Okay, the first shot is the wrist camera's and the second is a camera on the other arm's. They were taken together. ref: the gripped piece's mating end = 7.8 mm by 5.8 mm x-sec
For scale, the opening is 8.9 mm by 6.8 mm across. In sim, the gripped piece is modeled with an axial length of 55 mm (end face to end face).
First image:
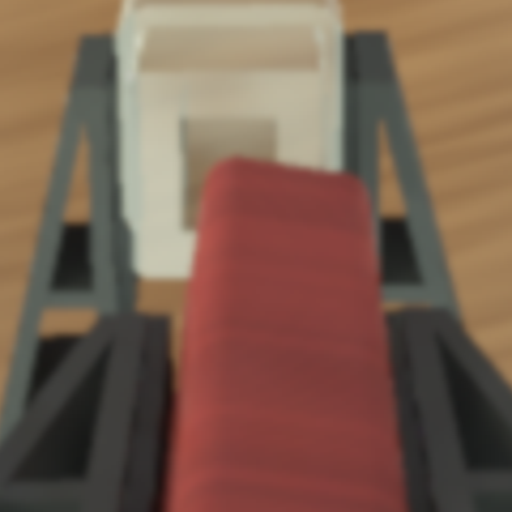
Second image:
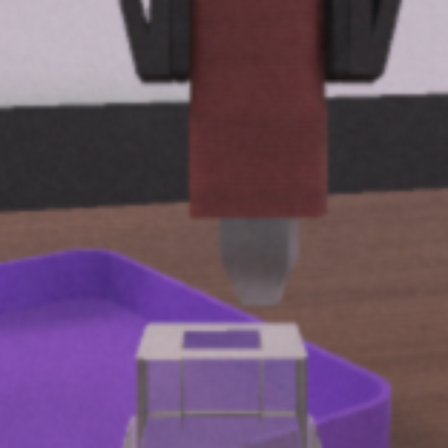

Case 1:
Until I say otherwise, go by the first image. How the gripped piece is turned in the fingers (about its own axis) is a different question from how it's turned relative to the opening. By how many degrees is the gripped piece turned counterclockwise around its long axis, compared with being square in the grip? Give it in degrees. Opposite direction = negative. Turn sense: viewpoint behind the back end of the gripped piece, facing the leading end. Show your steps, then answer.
Across its leading end, its midline runs from (258, 196) to (296, 202)
Square in the fingers, that would run from (257, 200) to (297, 199)
So it's rolled about 10° clockwise
=> -10

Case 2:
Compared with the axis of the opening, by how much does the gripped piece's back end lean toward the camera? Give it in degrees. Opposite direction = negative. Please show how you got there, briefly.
If it were straight, the gripped piece would be seen about 27° from end-on
It's seen about 25° from end-on
Its back end leans 27 - 25 = 2° toward the camera, so its leading end points away from the camera
=> +2

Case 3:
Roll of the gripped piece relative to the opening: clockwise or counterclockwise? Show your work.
Across its leading end, its midline runs from (258, 196) to (296, 202)
Matched to the opening, that would run from (257, 200) to (297, 199)
So it's rolled about 10° clockwise
=> clockwise
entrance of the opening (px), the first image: (228, 174)
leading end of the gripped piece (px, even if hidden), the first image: (277, 199)
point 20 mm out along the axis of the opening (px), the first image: (221, 325)
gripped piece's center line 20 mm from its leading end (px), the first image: (277, 347)
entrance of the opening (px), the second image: (221, 339)
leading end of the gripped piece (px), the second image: (261, 302)
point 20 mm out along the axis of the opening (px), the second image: (221, 110)
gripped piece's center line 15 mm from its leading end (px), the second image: (260, 130)
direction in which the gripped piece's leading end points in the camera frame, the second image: [0.01, 1.00, -0.03]
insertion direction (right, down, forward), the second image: [0.00, 1.00, 0.01]
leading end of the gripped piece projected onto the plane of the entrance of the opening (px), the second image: (261, 340)
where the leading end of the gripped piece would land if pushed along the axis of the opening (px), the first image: (277, 178)

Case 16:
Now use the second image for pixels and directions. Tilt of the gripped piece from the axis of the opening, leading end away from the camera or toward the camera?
toward

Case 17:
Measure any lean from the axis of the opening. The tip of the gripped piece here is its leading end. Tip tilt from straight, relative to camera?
2° toward the camera.
